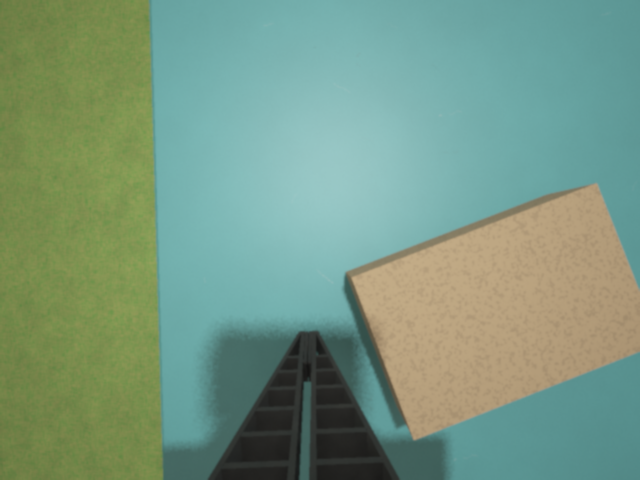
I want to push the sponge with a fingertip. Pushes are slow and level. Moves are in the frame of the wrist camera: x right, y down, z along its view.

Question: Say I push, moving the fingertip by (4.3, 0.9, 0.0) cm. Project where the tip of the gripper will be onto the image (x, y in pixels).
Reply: (401, 359)

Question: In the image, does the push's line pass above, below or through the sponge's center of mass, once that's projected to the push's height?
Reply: Below it

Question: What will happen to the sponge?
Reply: It slides, and turns counterclockwise by about 10° (seen from above).

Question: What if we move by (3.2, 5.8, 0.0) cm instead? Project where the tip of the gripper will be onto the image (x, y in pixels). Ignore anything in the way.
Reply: (378, 464)

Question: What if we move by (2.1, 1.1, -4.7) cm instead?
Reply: (368, 415)

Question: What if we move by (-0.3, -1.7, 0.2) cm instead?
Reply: (303, 301)

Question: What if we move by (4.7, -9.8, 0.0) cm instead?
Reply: (410, 126)
